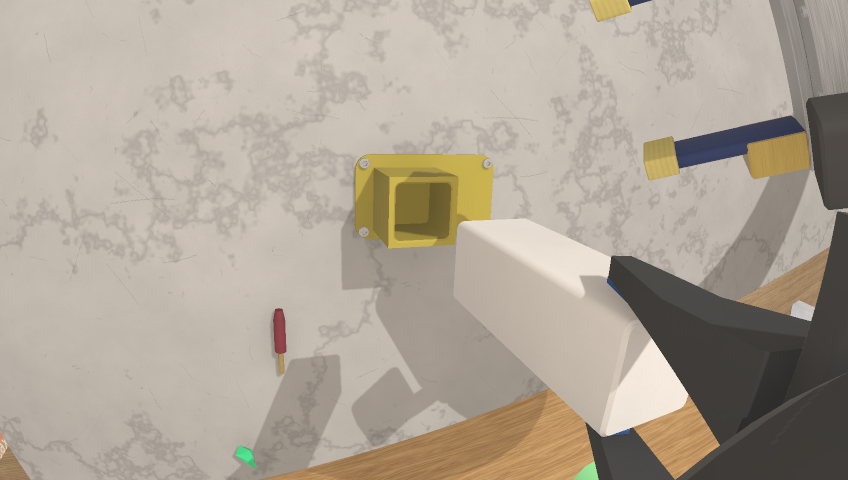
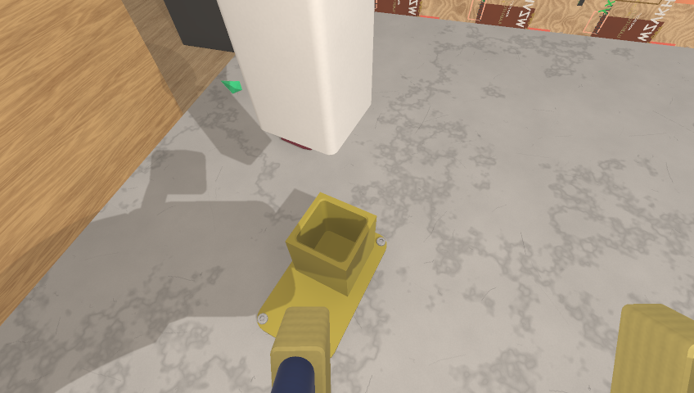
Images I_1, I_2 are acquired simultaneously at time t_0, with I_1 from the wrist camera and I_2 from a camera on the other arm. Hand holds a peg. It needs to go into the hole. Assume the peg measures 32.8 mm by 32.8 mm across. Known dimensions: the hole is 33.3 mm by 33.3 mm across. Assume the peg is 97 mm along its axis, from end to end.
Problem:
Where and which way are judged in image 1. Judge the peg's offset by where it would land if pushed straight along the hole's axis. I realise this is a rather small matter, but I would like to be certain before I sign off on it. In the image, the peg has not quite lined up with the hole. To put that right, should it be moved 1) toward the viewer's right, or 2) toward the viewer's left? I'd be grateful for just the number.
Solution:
2

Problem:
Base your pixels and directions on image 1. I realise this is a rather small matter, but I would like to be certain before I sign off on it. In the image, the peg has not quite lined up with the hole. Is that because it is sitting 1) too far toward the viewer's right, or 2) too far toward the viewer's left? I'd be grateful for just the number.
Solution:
1

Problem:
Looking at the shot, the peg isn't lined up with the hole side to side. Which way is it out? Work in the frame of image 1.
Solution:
Right

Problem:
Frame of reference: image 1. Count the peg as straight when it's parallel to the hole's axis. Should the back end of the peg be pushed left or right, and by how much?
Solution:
Left, 2°
